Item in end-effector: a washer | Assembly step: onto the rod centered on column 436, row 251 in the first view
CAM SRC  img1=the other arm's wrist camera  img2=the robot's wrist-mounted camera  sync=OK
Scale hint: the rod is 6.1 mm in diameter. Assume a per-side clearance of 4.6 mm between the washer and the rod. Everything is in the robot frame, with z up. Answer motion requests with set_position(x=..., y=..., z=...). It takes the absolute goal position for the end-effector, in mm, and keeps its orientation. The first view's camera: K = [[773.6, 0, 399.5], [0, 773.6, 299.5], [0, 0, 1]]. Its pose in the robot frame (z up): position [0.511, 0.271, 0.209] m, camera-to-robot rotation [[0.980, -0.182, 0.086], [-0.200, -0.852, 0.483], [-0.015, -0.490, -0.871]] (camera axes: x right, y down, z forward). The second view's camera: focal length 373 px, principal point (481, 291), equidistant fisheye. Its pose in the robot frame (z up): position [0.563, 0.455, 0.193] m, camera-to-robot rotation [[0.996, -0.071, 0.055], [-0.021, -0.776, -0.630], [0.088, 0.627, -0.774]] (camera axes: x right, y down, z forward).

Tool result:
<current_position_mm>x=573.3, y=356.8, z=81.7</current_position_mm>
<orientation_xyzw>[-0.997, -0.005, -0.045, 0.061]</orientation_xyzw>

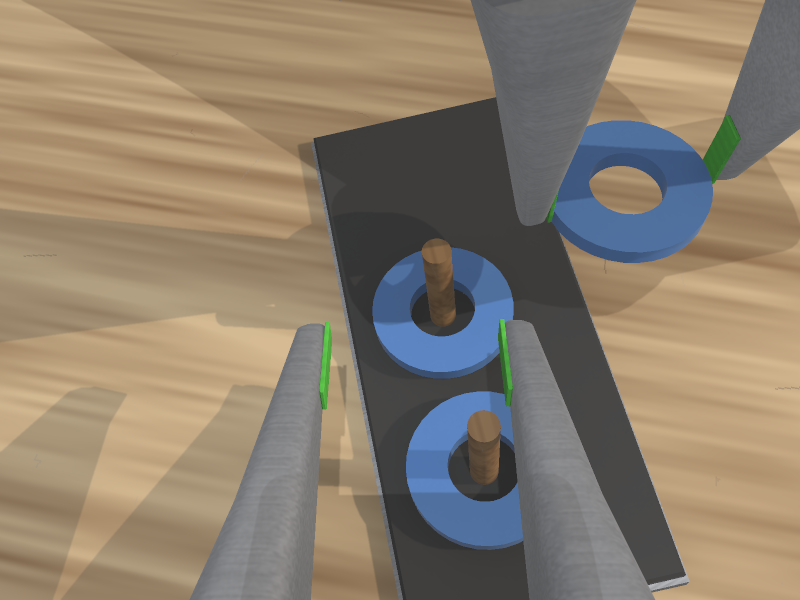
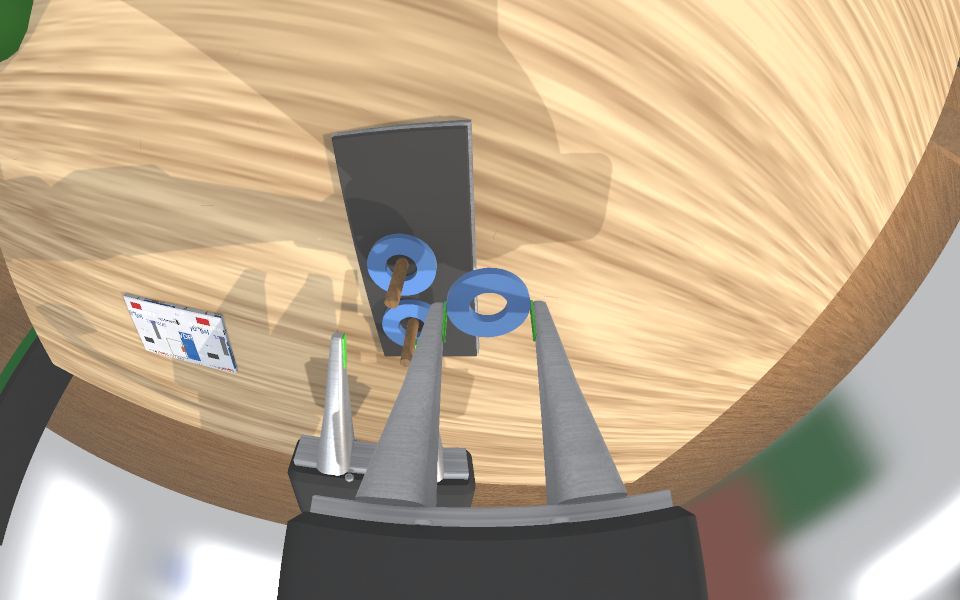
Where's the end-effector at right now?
x=573.3, y=356.8, z=81.7

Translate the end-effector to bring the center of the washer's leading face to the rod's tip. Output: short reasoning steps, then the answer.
Now at x=573.3, y=356.8, z=81.7
Move by x=-39.9, y=-1.9, z=-5.3
x: 573.3 - 39.9 = 533.4
y: 356.8 - 1.9 = 354.9
z: 81.7 - 5.3 = 76.4
Answer: set_position(x=533.4, y=354.9, z=76.4)
